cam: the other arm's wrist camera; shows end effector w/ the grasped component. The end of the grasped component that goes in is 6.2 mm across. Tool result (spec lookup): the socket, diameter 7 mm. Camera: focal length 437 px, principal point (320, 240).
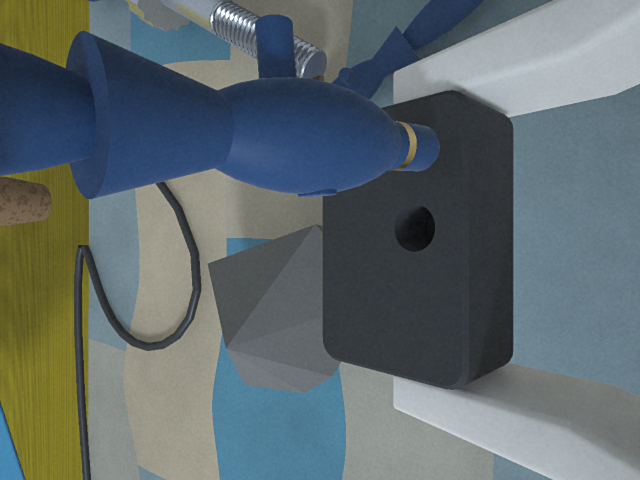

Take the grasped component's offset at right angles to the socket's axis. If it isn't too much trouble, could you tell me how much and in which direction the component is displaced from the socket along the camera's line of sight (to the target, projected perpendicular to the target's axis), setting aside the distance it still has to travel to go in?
1.0 mm toward the camera

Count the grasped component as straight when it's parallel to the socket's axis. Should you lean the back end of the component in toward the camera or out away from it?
toward

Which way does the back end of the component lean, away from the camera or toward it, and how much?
Away from the camera, 2 degrees.

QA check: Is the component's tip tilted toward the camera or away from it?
The tip is tilted 2° toward the camera.

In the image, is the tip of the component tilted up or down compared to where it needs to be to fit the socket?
up

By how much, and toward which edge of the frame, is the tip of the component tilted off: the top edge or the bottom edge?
5° toward the top edge

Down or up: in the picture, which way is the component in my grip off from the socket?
up
